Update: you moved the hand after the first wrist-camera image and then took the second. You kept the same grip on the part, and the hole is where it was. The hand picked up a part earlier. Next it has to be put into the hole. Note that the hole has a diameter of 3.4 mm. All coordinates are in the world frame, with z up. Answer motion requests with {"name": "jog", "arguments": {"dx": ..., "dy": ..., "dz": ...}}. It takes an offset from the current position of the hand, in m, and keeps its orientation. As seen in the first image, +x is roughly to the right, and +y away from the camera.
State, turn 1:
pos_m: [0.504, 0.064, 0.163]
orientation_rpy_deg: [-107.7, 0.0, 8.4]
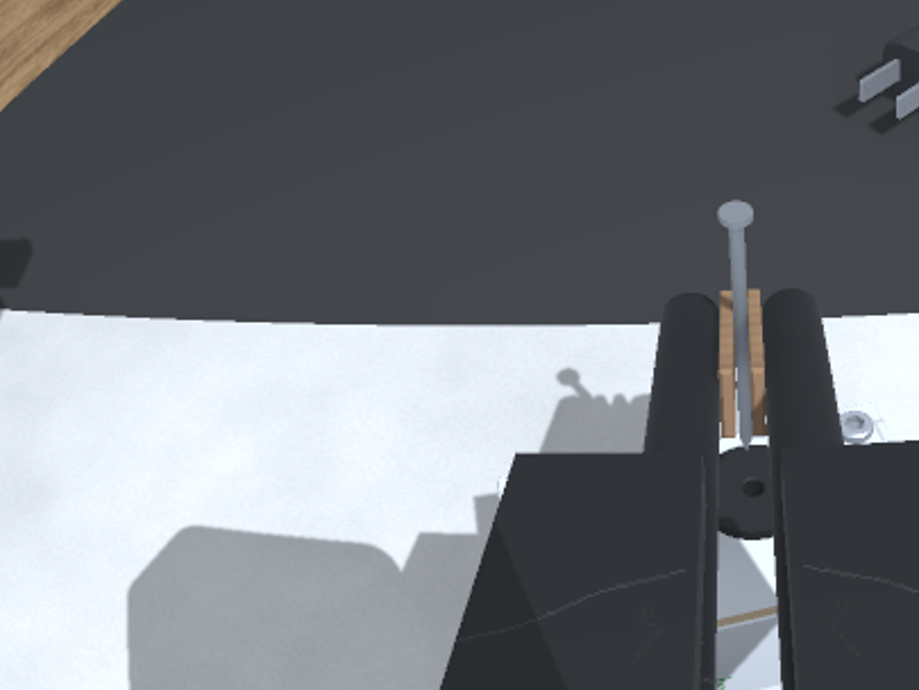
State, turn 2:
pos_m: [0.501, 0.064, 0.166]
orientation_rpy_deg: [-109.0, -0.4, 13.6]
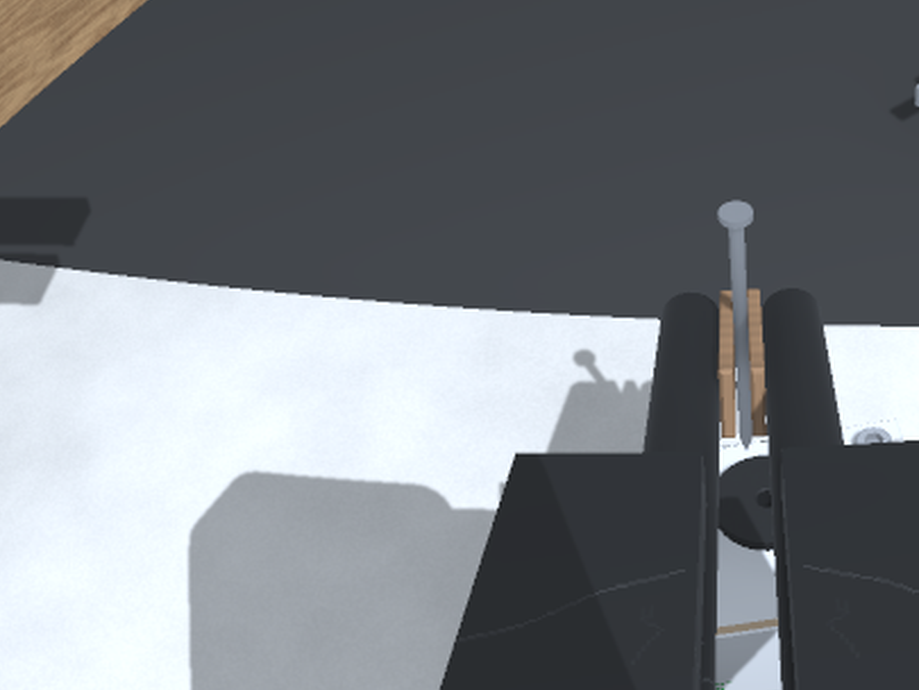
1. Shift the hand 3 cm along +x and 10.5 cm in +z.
{"name": "jog", "arguments": {"dx": 0.030, "dy": 0.000, "dz": 0.105}}
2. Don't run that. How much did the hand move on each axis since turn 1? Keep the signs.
[-0.003, 0.000, 0.003]
